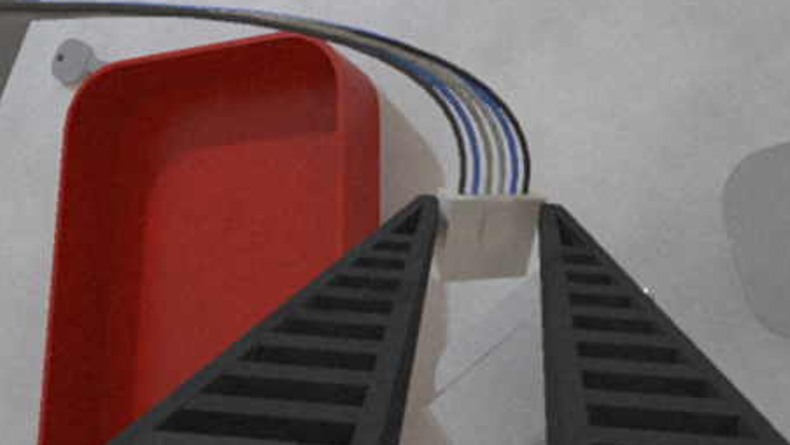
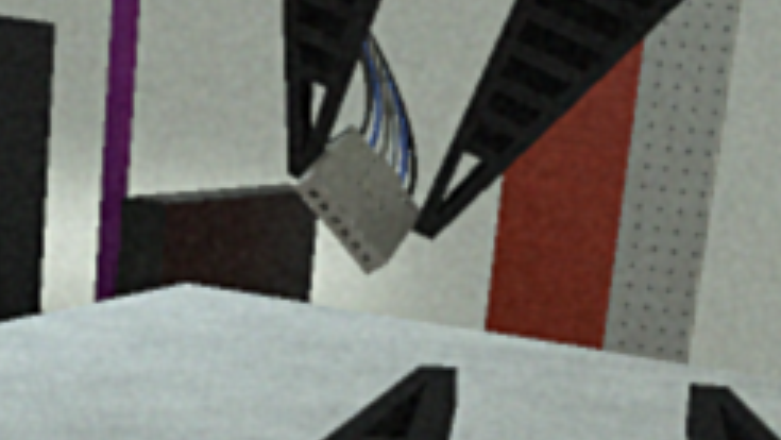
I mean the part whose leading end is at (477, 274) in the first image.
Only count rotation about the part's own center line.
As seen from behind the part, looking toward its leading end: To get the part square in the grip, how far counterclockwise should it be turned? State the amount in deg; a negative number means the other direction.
-29
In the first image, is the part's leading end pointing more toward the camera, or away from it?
Away
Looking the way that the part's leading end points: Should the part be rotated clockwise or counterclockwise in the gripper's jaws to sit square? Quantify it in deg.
Clockwise, 29 deg
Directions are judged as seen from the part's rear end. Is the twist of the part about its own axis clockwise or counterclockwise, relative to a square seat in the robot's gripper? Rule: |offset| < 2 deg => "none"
Counterclockwise
